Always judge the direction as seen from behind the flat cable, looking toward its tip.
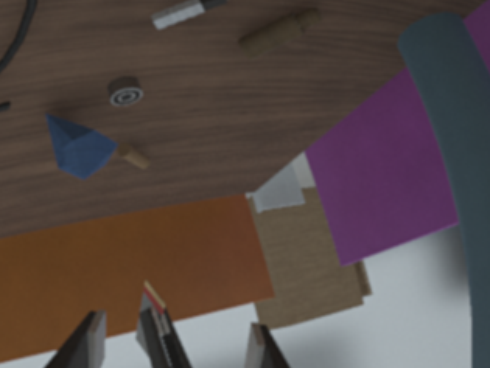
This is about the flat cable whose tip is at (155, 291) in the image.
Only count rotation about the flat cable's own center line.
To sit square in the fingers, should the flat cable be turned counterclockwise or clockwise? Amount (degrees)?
6° counterclockwise

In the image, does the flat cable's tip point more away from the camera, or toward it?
Toward
